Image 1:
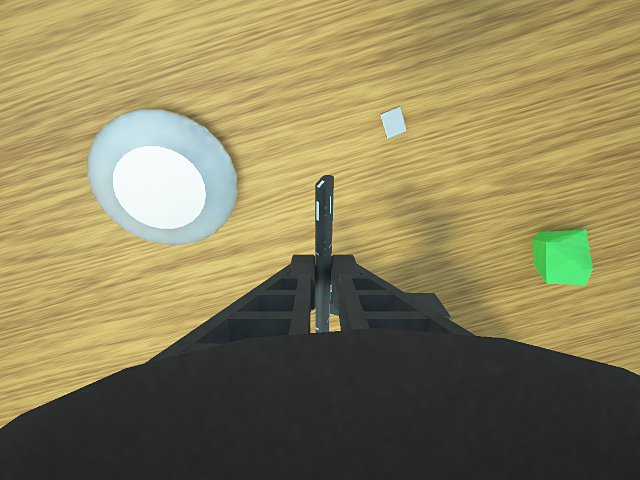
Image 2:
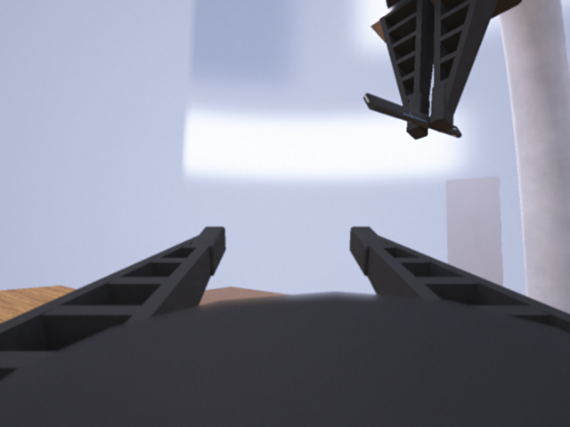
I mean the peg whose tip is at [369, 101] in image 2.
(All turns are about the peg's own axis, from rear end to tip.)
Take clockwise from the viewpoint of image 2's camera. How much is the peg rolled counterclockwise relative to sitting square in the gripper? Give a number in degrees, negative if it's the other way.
22
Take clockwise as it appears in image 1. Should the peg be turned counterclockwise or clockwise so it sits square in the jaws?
counterclockwise
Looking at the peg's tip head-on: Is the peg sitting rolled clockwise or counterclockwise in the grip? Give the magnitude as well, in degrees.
counterclockwise, 22 degrees
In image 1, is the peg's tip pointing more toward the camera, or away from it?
away
